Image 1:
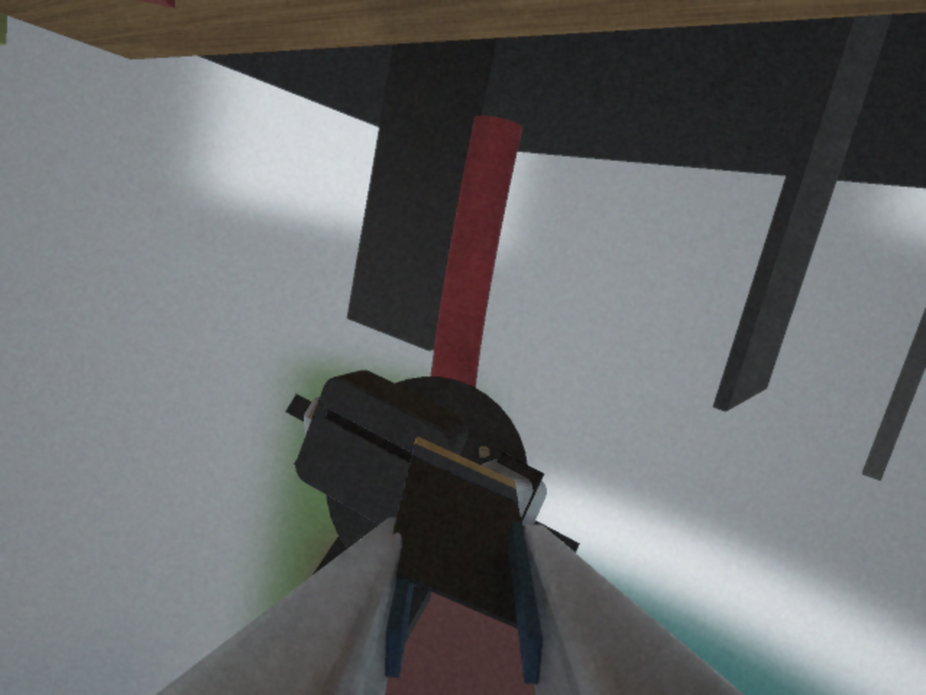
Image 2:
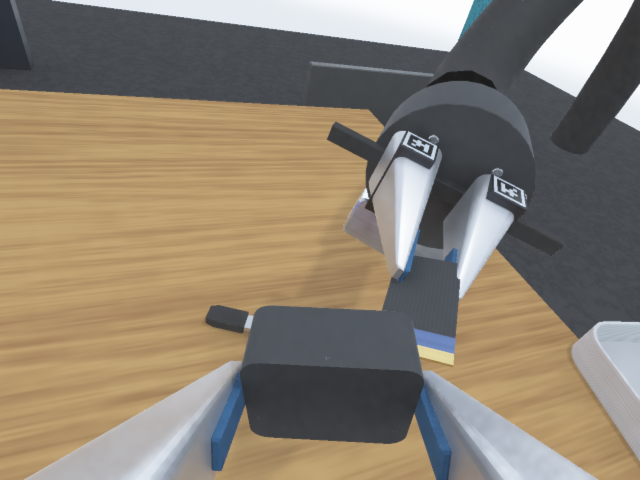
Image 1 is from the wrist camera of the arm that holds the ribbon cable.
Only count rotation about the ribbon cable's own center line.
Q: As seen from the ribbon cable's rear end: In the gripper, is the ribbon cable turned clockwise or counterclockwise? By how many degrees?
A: 23° clockwise
